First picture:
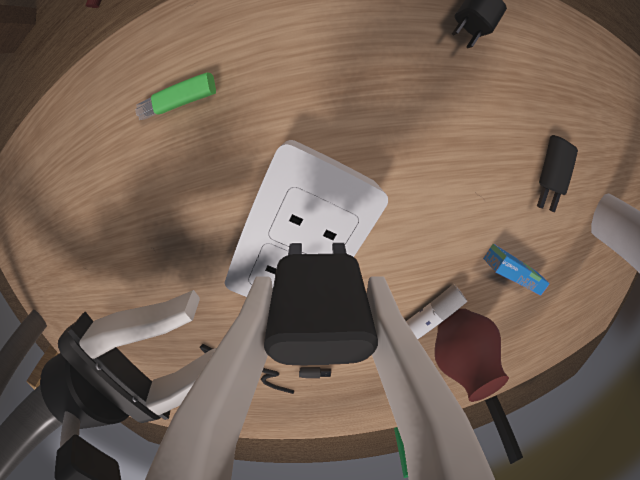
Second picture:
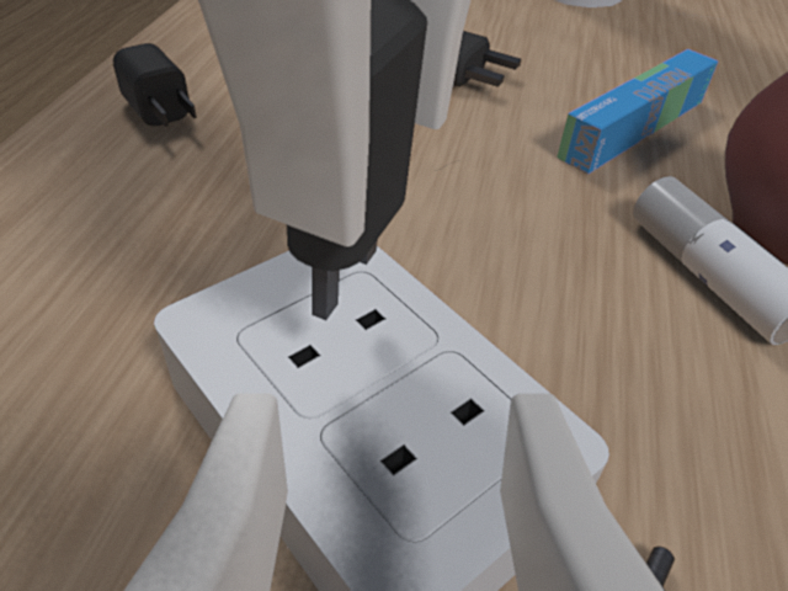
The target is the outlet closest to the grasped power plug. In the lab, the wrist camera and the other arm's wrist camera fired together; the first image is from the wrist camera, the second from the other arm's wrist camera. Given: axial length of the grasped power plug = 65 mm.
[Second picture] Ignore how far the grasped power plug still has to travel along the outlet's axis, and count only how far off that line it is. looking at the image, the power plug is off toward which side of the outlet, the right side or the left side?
the right side
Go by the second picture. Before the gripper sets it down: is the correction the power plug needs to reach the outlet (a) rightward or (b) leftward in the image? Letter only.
b
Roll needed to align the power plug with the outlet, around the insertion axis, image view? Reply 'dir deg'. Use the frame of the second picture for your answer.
cw 27
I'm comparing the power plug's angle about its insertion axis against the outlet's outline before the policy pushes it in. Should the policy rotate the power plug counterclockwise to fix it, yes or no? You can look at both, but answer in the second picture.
No.
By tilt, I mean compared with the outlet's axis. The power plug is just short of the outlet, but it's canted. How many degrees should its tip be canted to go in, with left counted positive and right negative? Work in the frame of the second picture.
-2°
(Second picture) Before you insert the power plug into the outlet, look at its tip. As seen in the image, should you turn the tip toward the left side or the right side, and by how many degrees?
The right side, 2 degrees
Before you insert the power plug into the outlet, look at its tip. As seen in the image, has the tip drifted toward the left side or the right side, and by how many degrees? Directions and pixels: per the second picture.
The left side, 2 degrees
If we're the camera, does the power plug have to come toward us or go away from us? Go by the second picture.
toward us
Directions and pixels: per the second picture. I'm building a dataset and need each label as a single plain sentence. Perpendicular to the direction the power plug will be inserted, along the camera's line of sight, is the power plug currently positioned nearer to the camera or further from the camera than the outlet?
It is positioned further from the camera.
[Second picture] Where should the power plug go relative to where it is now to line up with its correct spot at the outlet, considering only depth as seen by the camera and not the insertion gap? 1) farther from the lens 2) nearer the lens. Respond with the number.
2
